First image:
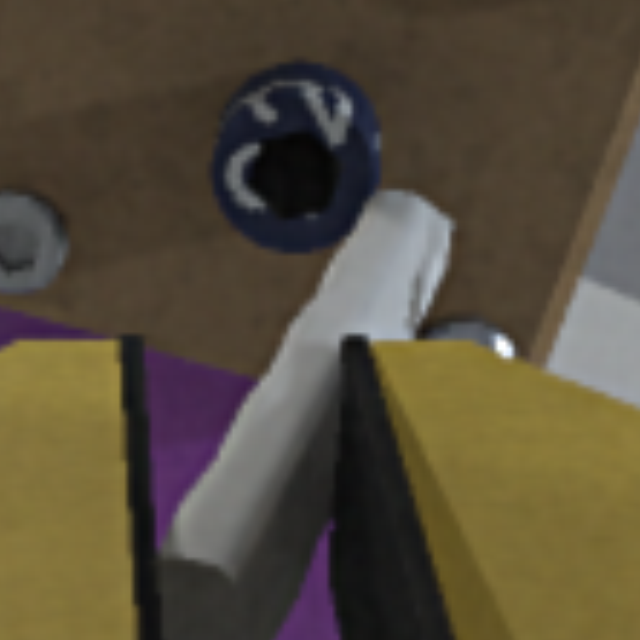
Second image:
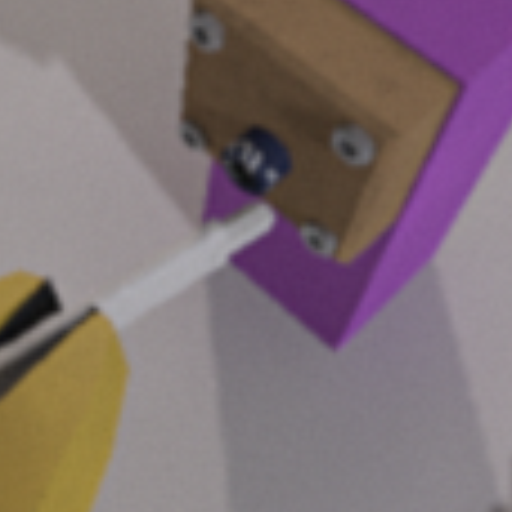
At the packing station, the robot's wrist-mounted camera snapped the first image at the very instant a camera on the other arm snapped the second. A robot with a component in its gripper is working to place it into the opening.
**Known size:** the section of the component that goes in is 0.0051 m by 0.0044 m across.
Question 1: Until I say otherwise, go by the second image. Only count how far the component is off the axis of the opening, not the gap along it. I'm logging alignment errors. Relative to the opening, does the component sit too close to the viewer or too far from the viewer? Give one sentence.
It sits too close to the viewer.
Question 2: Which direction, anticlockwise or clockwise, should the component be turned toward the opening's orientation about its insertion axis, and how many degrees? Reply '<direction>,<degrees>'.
clockwise,10
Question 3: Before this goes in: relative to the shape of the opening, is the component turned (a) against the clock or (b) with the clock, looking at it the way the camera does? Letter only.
a
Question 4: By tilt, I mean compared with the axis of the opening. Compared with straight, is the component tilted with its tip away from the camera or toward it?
It's tilted with its tip toward the camera.
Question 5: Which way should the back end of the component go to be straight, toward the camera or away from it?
Toward the camera, by 4°.
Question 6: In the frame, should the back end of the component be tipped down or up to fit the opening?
down
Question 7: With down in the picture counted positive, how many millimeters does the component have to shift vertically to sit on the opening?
-7 mm
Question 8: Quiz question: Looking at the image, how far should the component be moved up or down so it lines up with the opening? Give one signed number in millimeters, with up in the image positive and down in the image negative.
+7 mm
